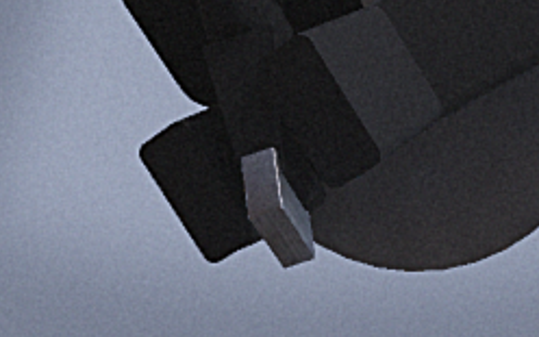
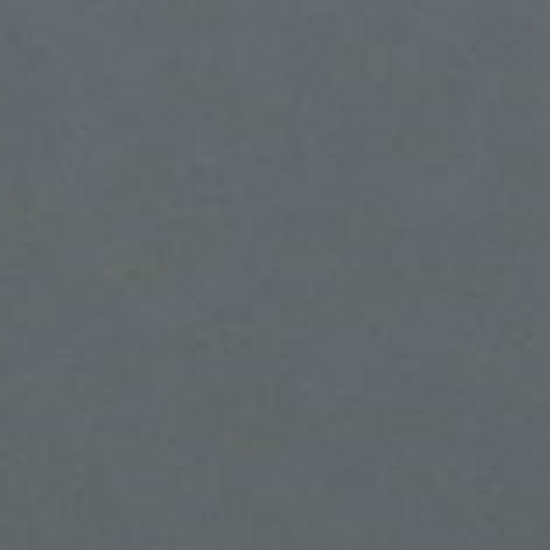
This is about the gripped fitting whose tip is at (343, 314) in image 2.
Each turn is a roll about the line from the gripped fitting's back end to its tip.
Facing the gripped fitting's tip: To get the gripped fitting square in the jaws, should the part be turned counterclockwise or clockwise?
counterclockwise
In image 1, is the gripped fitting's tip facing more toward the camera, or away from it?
toward
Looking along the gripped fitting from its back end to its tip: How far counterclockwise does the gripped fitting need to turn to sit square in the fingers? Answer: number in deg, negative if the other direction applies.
-20
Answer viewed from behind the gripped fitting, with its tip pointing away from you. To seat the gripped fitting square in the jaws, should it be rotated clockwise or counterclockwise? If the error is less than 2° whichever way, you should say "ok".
clockwise
